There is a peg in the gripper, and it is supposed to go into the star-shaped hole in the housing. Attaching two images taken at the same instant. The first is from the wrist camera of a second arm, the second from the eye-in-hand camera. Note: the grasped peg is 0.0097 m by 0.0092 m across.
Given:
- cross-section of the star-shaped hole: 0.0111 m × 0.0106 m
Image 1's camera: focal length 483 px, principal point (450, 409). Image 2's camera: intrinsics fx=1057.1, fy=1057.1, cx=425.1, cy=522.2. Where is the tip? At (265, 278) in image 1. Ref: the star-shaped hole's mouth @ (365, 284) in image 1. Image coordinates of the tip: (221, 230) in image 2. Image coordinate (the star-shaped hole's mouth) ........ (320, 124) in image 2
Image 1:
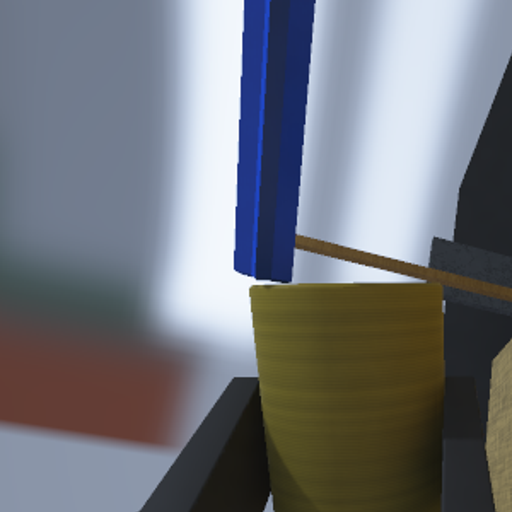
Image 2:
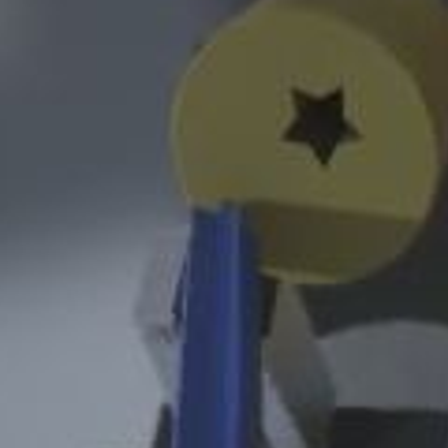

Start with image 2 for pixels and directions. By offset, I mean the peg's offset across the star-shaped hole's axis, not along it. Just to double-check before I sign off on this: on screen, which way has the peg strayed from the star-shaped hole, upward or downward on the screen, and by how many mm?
Downward, 14.0 mm

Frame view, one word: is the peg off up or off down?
down

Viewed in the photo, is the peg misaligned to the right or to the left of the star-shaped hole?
Left

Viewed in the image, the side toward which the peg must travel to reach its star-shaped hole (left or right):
Right

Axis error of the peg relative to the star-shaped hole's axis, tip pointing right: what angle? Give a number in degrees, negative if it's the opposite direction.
-13

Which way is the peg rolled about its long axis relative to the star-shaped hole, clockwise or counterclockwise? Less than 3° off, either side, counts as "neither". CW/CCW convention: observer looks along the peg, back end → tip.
neither

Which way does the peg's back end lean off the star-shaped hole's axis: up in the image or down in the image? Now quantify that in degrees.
8° down

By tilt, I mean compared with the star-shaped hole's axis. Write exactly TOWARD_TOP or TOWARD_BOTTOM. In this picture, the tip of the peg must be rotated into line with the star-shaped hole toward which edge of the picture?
TOWARD_BOTTOM

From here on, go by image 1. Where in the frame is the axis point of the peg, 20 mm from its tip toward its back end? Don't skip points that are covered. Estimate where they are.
(274, 148)

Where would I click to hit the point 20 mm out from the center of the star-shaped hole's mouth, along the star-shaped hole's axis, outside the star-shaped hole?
(359, 174)

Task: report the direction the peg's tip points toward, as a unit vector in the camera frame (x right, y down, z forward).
[-0.21, 0.91, 0.37]

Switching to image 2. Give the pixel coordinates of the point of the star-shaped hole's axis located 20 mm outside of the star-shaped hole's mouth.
(288, 172)

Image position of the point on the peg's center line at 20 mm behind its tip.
(219, 308)

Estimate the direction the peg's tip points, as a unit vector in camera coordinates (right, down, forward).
[-0.12, -0.68, 0.72]

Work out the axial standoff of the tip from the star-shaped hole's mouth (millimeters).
1.1

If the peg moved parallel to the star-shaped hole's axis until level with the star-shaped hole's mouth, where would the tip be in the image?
(223, 227)

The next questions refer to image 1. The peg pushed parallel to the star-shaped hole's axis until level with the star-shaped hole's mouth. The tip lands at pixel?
(266, 284)
